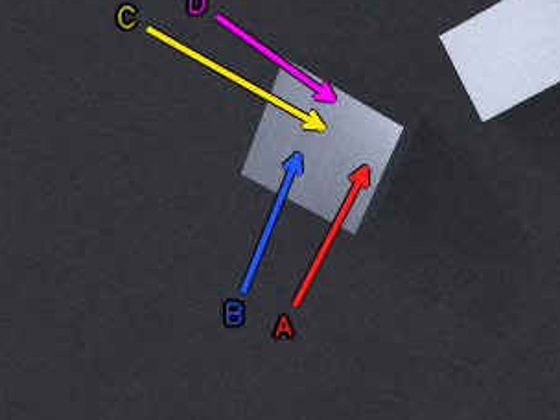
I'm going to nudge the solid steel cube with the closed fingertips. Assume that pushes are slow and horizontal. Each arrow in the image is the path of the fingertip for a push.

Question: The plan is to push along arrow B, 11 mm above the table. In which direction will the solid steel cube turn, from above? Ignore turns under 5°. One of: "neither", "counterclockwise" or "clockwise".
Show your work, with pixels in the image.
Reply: The push goes from [243, 290] to [297, 155].
In the image, it goes mostly up.
The center of mass is at [337, 141]. Projected to the push's height, it's at [343, 138].
The push's line passes left of the center of mass.
Pushing up, left of the center of mass, turns it clockwise.
Answer: clockwise
